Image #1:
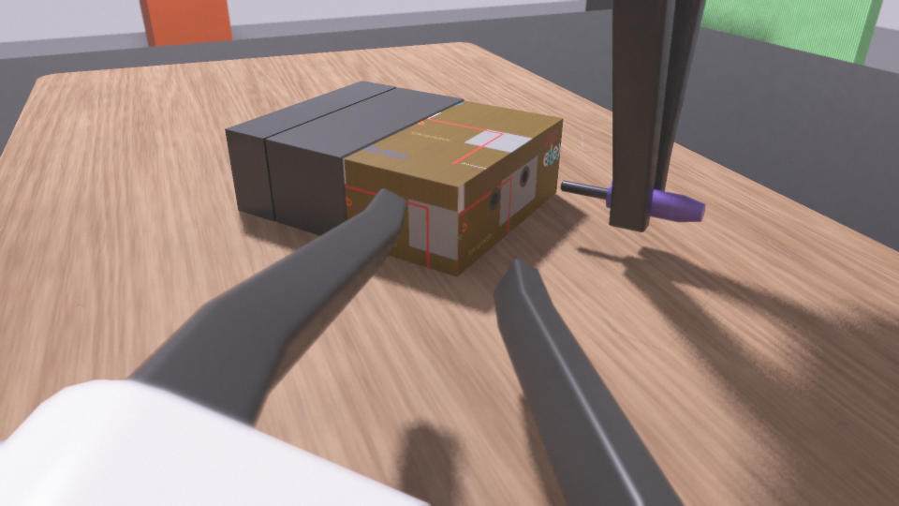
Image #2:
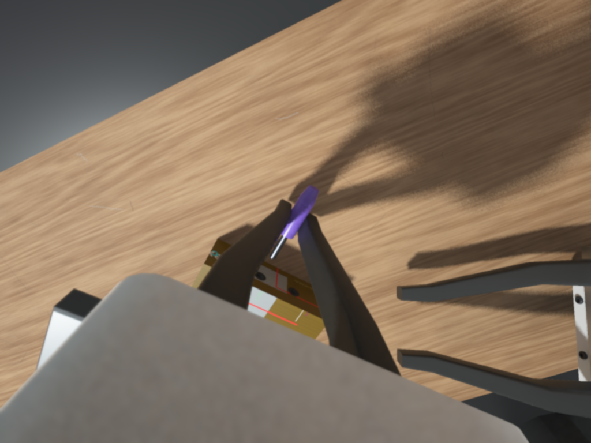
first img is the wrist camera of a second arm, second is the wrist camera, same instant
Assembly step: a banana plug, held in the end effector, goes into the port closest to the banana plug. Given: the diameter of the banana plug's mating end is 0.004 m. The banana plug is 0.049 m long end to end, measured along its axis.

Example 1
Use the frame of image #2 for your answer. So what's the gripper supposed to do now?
It's lined up and straight, so guide it straight in.
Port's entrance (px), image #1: (524, 176)
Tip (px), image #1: (561, 185)
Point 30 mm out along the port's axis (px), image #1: (602, 194)
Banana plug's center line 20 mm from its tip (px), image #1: (615, 196)
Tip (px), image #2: (272, 257)
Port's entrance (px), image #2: (260, 276)
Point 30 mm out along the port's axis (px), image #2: (284, 237)
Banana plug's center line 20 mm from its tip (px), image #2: (288, 231)
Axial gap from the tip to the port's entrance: 14.9 mm
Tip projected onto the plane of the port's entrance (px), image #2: (260, 276)
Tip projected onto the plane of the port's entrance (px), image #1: (524, 177)

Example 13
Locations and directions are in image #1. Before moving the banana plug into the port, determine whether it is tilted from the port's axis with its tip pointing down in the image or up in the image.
Down

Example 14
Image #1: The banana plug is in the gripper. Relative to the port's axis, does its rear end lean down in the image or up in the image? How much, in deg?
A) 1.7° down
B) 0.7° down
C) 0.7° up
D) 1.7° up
D
